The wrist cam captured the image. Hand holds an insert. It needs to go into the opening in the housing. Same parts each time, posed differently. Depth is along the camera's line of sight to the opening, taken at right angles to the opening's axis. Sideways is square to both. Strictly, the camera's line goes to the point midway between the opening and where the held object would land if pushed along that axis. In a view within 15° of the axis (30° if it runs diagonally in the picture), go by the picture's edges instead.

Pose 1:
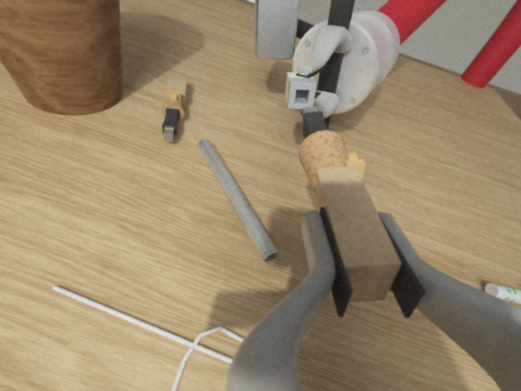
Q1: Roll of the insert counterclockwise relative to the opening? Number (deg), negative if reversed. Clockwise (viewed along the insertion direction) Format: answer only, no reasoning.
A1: 8

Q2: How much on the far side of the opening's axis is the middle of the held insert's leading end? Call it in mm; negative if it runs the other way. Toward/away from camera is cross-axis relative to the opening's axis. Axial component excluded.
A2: -0.2

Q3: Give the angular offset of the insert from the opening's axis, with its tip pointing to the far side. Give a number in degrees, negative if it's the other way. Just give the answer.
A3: -4
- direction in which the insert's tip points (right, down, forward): [-0.02, -0.68, 0.74]

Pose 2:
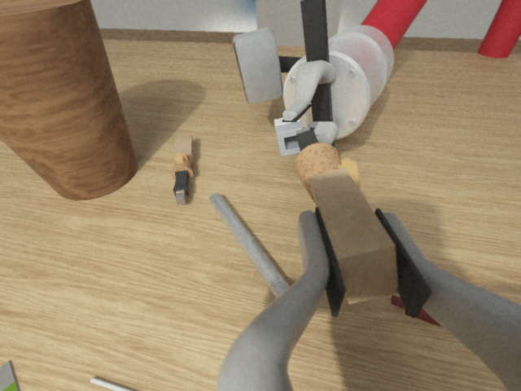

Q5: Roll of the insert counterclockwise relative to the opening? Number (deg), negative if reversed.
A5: 7

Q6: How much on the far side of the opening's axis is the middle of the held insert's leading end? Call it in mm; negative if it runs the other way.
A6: -5.9

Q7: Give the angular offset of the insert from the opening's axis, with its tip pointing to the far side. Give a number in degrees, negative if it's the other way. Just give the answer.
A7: 0
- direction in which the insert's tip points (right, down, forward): [-0.04, -0.55, 0.83]

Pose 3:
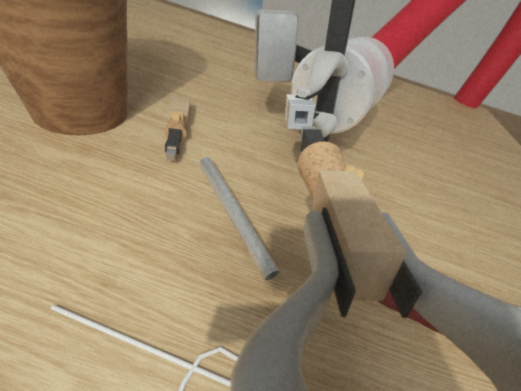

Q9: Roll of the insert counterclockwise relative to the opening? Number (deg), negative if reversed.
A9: 0

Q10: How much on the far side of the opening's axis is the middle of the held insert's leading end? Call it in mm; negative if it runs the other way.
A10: 0.0

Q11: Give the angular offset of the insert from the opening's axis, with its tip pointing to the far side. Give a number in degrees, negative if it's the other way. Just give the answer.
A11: 0
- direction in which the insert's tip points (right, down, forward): [-0.01, -0.56, 0.83]

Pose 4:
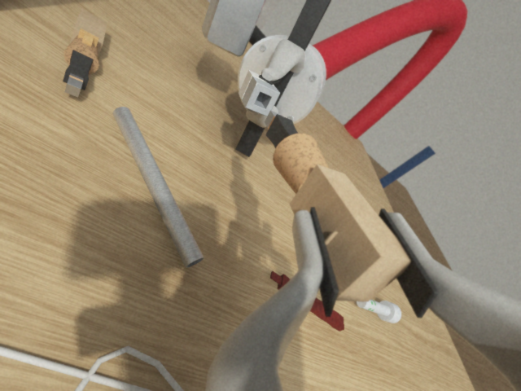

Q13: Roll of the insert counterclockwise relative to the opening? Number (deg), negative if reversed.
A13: 0

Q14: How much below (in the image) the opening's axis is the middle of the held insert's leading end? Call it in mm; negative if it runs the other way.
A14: 0.4

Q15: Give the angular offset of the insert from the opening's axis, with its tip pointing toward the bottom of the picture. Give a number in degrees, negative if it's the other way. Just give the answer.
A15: 0
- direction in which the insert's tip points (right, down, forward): [-0.23, -0.64, 0.73]

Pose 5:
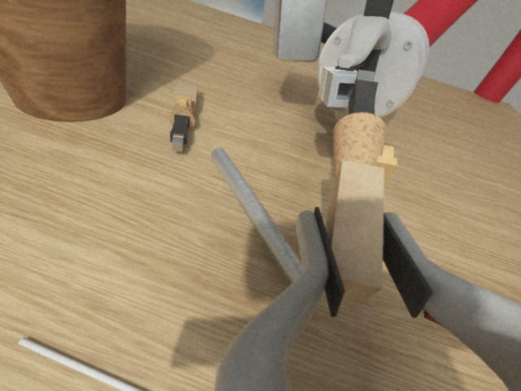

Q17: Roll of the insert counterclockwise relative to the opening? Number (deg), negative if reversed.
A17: 0

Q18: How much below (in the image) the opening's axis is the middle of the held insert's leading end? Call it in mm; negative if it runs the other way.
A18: -7.2

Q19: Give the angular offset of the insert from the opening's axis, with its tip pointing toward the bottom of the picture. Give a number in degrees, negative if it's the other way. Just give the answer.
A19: -23
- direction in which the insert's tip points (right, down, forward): [0.25, -0.82, 0.51]

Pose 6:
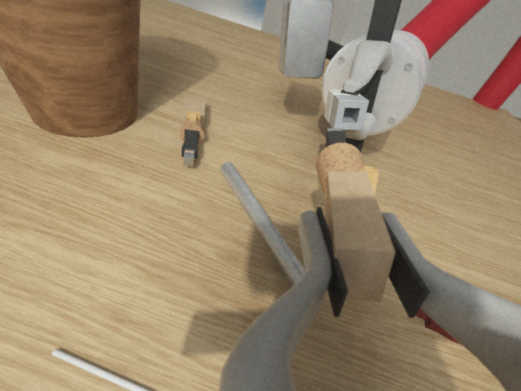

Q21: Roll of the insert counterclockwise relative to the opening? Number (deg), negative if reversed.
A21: 6

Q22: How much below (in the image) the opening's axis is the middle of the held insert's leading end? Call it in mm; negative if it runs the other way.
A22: 9.0

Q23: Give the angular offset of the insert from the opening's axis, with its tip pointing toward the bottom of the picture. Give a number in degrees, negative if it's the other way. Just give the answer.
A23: 0
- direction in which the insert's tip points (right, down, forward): [0.16, -0.55, 0.82]

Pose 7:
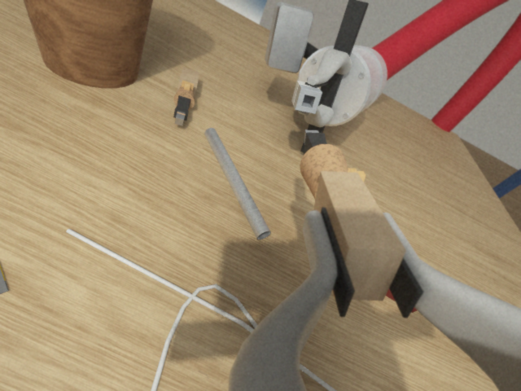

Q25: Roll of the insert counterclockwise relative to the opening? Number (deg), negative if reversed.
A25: 10

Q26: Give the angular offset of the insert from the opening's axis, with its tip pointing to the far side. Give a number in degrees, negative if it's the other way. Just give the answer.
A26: 3
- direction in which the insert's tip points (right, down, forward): [0.01, -0.54, 0.84]

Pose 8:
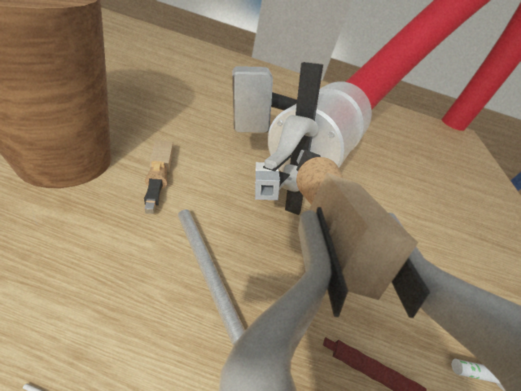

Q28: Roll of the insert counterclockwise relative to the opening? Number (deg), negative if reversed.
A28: -18

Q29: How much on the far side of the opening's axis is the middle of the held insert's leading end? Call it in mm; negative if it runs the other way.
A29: -21.9

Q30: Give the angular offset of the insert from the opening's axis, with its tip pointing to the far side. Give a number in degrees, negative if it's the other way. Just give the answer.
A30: 11
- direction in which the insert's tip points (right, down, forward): [-0.02, -0.40, 0.92]
